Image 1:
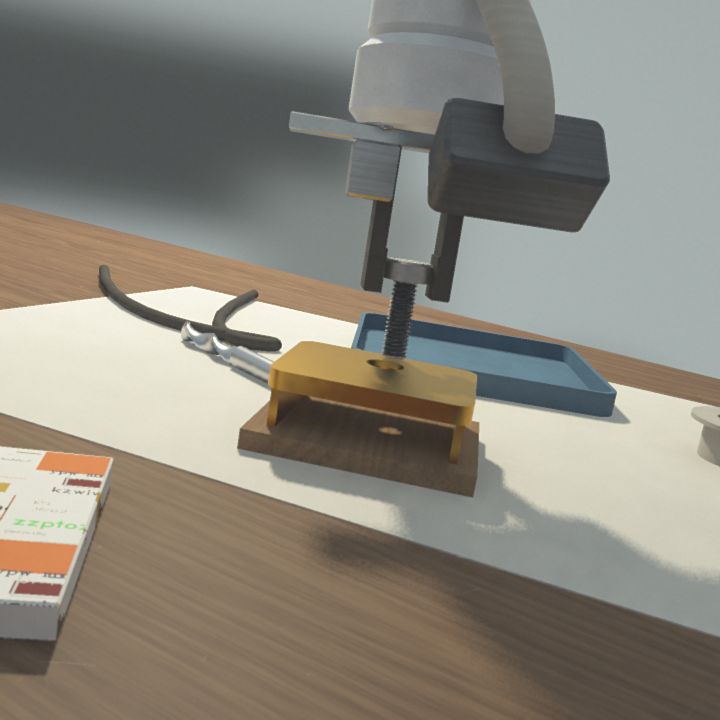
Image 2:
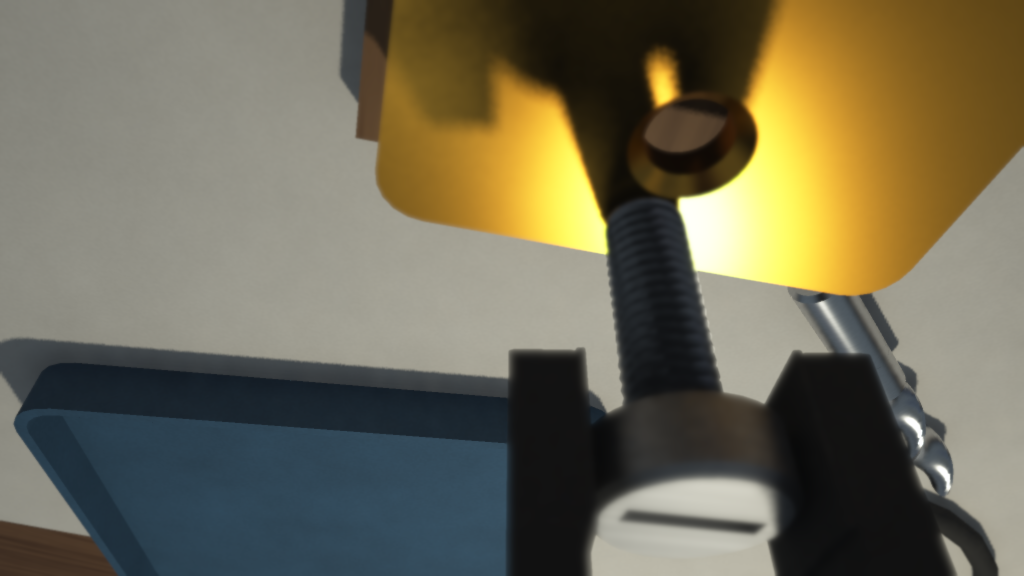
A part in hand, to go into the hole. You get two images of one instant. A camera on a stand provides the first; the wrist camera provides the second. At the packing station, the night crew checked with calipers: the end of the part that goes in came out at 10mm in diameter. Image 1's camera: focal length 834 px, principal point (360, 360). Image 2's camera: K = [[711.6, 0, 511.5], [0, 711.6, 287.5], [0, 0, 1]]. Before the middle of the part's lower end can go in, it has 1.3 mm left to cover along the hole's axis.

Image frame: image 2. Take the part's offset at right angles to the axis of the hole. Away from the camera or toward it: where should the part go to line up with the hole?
Toward it
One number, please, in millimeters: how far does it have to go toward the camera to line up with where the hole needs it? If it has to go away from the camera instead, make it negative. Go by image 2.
+9 mm
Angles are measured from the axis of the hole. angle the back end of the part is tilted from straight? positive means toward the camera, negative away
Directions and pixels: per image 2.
-3°
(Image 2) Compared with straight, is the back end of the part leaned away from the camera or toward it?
Away from the camera
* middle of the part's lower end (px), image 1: (393, 356)
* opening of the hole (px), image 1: (385, 364)
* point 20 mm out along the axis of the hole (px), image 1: (394, 312)
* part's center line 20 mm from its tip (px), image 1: (401, 305)
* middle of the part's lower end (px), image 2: (644, 225)
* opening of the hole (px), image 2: (692, 149)
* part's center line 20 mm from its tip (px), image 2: (666, 361)
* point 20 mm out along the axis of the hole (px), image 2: (727, 276)
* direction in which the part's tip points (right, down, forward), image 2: [0.01, -0.76, 0.65]
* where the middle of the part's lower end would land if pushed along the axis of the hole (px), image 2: (642, 218)
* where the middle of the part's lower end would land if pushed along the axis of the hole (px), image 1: (393, 359)
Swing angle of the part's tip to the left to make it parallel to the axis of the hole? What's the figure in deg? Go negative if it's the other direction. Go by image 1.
1
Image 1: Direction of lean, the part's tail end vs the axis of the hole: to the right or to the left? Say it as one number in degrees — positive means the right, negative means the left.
-1
